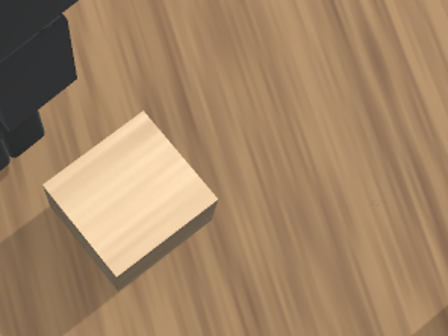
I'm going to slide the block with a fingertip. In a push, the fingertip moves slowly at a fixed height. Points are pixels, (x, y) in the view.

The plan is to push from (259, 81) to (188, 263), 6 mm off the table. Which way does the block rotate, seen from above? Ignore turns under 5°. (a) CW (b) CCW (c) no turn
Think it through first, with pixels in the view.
In the view, it goes mostly down.
The center of mass is at (130, 203).
The push's line passes right of the center of mass.
Pushing down, right of the center of mass, turns it clockwise.
Answer: a
